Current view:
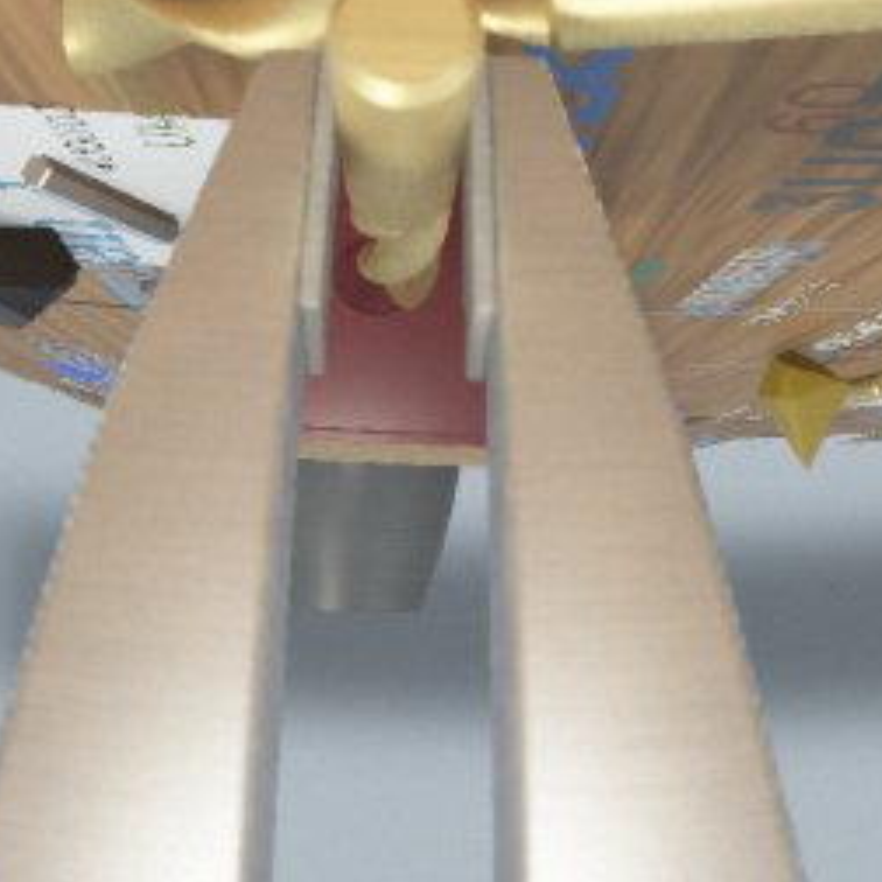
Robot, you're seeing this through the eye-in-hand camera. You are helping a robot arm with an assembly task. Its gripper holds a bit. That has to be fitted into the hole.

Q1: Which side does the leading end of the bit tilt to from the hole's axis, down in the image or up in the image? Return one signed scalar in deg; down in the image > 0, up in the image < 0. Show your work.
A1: Leading end at (397, 273)
50 mm back along its center line: (400, 199)
If it were straight, that would be at (416, 194)
The difference has a component of 5.1 px down in the image
At about 7.94 px/mm, that's 5.1 / 7.94 = 0.6 mm
Its tail end leans asin(0.6 / 50) = 1° that way, so its leading end points up in the image
=> -1

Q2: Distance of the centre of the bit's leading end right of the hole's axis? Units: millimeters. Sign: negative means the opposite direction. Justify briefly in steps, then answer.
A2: Leading end at (397, 273), hole at (375, 273)
Gap along the axis ≈ 1.4 mm
Pushed straight in, it lands at (397, 275)
Its miss has a component of 21.6 px right
Scale that way ≈ 6.2 px/mm
Offset = 21.6 / 6.2 = 3.5 mm
=> 3.5

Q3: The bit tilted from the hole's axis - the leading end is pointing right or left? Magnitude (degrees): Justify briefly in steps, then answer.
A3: Leading end at (397, 273)
50 mm back along its center line: (400, 199)
If it were straight, that would be at (416, 194)
The difference has a component of 16.8 px left
At about 8.25 px/mm, that's 16.8 / 8.25 = 2.0 mm
Its tail end leans asin(2.0 / 50) = 2° that way, so its leading end points right
=> 2 degrees right

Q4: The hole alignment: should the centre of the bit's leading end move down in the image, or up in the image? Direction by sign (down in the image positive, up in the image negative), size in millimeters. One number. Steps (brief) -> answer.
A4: Leading end at (397, 273), hole at (375, 273)
Gap along the axis ≈ 1.4 mm
Pushed straight in, it lands at (397, 275)
Its miss has a component of 1.3 px down in the image
Scale that way ≈ 6.01 px/mm
Offset = 1.3 / 6.01 = 0.2 mm
=> -0.2
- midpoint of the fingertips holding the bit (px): (403, 88)
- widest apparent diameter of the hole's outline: 79 px
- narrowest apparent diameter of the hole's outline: 76 px
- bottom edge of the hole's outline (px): (375, 312)
